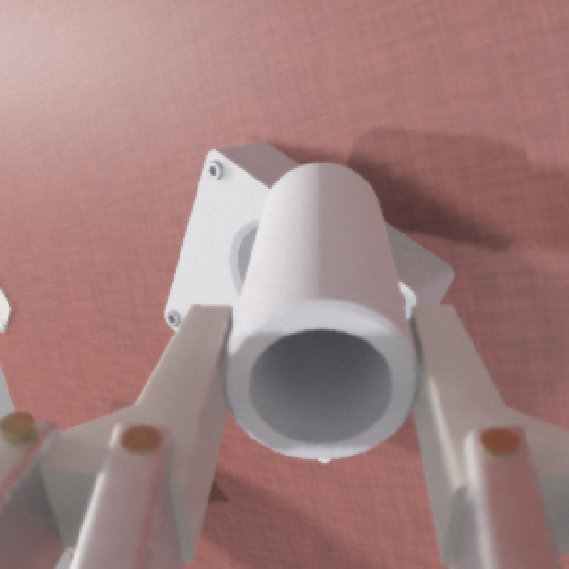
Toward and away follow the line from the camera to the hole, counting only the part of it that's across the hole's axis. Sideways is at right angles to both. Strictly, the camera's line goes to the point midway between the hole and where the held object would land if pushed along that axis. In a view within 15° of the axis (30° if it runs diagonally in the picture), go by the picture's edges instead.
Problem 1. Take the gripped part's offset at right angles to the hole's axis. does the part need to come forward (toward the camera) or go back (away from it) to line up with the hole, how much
back, 40.6 mm

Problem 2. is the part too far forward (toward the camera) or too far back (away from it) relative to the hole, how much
too far forward, 40.6 mm

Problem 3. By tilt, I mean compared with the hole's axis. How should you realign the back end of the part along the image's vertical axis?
Tilt it up

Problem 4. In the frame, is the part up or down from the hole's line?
It's up from the line in the frame.

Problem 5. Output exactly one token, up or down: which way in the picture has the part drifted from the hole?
up

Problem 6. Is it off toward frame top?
Yes

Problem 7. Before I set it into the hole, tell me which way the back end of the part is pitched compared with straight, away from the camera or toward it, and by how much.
Toward the camera by 31°

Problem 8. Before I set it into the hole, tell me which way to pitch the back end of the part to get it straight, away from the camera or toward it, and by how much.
Away from the camera by 31°

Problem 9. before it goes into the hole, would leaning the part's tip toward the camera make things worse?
no
